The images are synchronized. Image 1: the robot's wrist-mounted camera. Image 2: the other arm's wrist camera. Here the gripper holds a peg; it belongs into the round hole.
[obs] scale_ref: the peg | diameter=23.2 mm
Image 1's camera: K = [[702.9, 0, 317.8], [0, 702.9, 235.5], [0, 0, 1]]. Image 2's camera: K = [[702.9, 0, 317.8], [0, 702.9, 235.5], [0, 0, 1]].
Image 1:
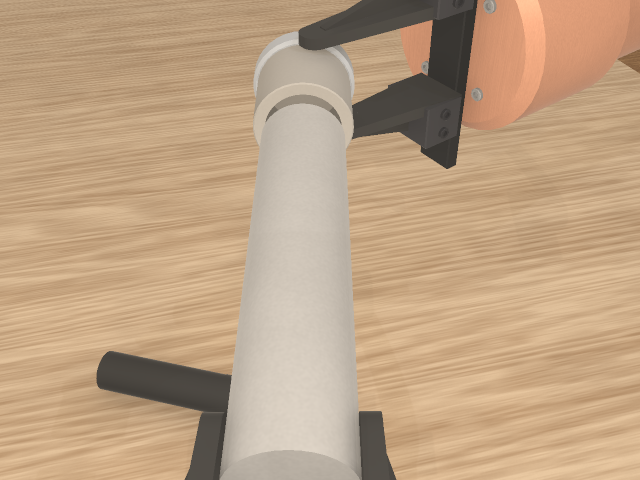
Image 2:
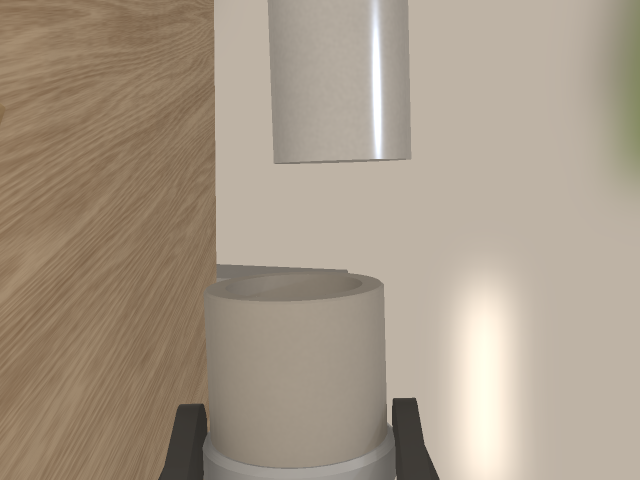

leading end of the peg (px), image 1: (303, 140)
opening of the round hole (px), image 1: (303, 128)
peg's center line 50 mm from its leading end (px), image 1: (298, 263)
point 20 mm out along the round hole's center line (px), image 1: (302, 166)
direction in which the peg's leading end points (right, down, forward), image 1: [0.00, -0.64, 0.77]
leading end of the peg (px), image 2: (342, 161)
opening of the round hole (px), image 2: (294, 284)
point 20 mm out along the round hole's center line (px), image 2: (289, 168)
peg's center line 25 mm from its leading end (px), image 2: (337, 9)
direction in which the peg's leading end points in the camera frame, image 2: [0.03, 1.00, 0.09]
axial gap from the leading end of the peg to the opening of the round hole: 20.8 mm
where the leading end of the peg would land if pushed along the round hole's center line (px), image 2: (345, 283)
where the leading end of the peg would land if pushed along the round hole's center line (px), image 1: (303, 103)

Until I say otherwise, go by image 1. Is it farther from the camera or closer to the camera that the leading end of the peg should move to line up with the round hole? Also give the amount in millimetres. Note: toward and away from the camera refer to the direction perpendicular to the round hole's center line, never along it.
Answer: farther, 8.9 mm

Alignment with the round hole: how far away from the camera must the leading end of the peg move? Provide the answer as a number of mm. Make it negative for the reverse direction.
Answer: 8.9

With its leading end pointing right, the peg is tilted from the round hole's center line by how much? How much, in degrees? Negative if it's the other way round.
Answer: 1

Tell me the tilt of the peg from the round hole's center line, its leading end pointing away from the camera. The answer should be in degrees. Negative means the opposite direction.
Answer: 0

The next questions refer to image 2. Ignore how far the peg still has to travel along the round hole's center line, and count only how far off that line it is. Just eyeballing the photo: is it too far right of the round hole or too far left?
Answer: It's too far right.

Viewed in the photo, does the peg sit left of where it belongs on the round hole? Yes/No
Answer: No
